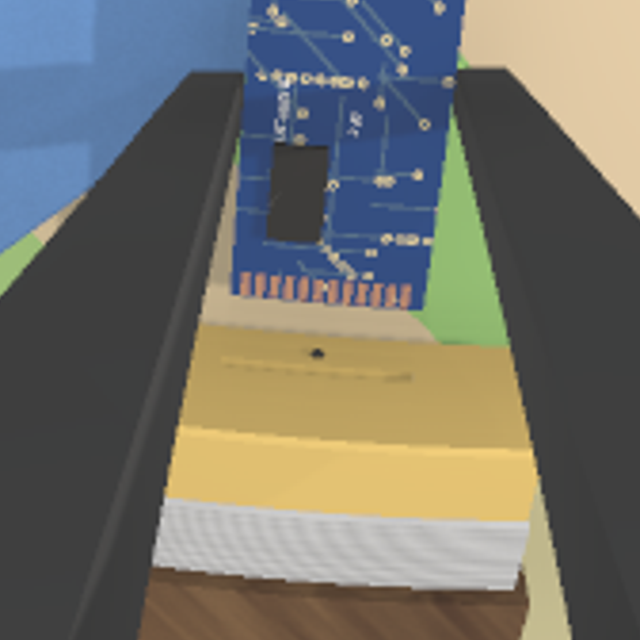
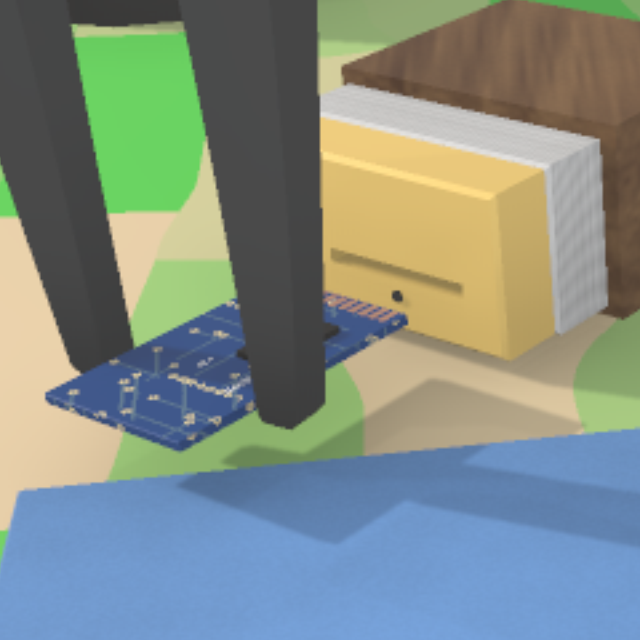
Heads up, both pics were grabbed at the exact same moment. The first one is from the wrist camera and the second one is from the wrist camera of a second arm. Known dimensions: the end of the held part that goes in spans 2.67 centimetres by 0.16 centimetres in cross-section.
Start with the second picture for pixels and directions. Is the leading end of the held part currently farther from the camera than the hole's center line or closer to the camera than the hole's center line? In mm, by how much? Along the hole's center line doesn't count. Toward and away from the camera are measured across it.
0.2 mm farther
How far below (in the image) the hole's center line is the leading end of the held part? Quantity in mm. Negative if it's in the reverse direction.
-0.2
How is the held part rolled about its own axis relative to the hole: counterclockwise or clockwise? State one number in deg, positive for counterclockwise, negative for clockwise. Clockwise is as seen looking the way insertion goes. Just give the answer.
0.0
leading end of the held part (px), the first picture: [326, 301]
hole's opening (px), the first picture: [317, 370]
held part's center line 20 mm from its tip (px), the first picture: [340, 173]
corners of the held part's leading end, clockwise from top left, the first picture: [230, 289], [422, 305], [422, 311], [229, 295]
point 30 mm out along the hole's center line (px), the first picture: [336, 186]
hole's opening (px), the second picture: [395, 272]
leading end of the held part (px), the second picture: [342, 299]
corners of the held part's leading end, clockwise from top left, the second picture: [278, 275], [407, 314], [408, 323], [279, 285]
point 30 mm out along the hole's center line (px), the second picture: [259, 344]
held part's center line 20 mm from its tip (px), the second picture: [248, 349]
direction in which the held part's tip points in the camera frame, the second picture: [0.56, -0.48, 0.67]
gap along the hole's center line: 12.0 mm
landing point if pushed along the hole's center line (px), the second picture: [394, 271]
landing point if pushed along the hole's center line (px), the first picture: [319, 371]
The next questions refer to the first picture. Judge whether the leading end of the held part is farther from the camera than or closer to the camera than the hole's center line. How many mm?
0.1 mm closer
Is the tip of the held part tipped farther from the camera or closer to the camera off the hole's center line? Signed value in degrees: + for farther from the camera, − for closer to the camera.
0.0
